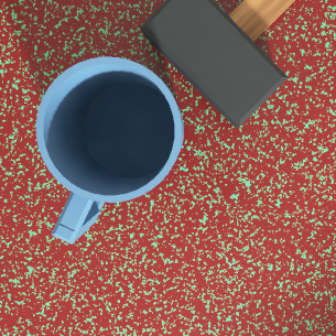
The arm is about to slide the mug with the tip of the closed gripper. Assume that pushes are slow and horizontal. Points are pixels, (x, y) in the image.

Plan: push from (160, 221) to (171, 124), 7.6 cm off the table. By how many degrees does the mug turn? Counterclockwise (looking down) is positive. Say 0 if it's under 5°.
41
